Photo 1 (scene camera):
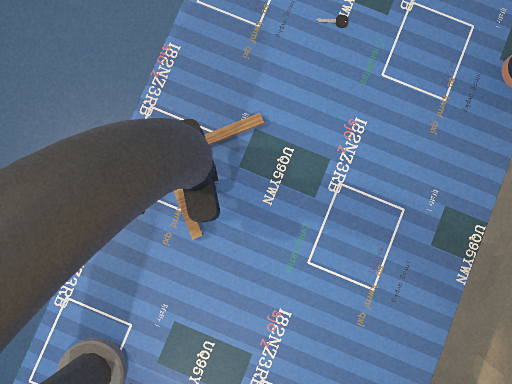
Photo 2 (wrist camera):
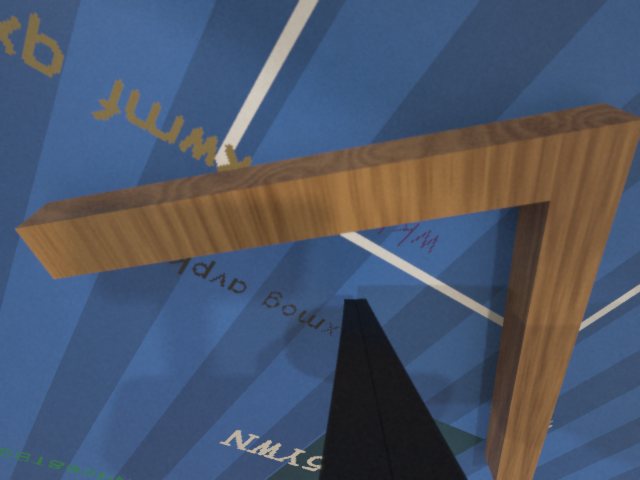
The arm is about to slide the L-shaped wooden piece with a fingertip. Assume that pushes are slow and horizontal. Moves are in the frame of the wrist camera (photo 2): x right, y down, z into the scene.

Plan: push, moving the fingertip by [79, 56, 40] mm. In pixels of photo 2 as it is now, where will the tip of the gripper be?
[546, 436]

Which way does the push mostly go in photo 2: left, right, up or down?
right

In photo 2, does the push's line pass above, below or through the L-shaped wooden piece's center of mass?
Below it

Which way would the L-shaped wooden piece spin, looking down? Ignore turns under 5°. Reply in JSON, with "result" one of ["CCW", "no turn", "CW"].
{"result": "CCW"}
